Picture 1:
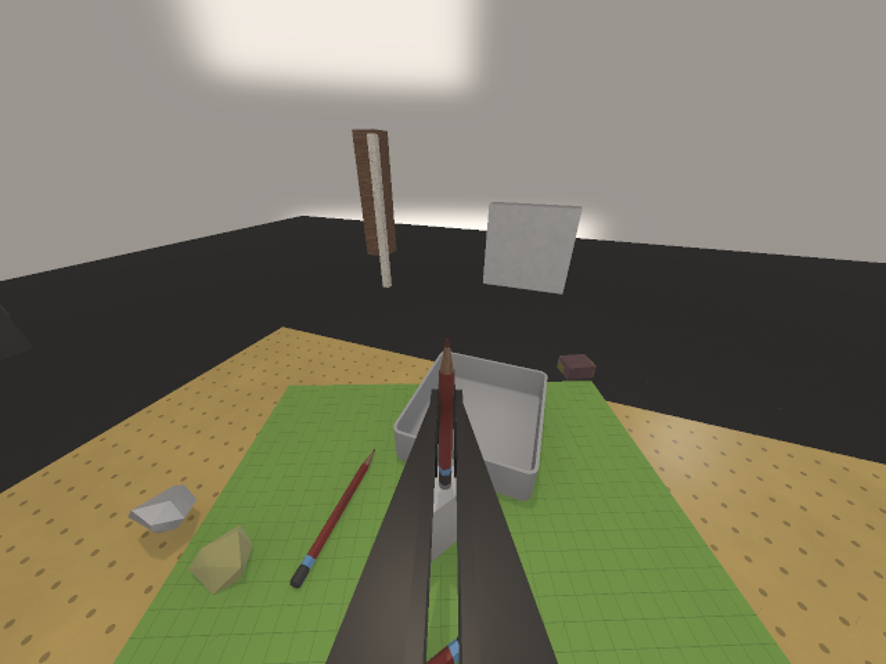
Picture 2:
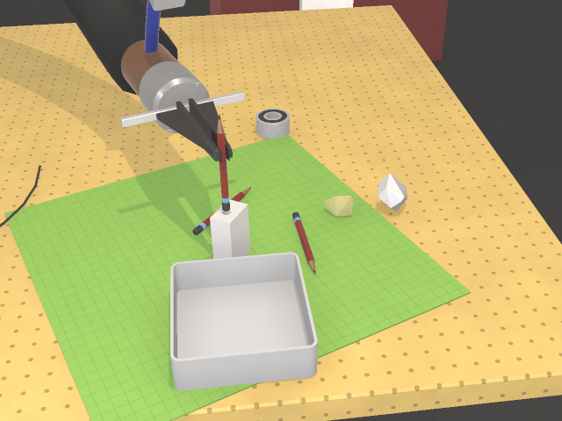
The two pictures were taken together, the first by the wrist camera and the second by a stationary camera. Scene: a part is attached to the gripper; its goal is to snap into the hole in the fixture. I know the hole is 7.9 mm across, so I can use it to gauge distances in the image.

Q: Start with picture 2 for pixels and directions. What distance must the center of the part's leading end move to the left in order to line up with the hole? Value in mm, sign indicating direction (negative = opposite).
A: 0
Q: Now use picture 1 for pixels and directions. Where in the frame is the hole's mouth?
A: [445, 483]
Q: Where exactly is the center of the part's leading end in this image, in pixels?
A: [445, 480]
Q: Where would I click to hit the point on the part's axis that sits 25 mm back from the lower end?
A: [445, 452]
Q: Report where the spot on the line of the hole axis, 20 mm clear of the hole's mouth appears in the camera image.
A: [445, 462]
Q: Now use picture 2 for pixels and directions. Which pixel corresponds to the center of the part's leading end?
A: [226, 209]
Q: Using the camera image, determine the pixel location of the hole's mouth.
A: [226, 212]
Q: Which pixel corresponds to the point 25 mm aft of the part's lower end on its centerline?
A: [224, 187]
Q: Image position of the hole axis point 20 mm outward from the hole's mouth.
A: [225, 194]
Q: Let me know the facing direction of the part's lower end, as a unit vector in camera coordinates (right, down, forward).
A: [0.01, 0.82, 0.57]
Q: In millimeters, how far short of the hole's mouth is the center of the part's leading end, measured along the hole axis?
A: 3 mm
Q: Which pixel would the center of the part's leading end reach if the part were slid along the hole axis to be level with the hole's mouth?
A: [226, 212]
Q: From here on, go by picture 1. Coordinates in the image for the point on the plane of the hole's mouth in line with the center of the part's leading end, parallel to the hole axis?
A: [445, 483]
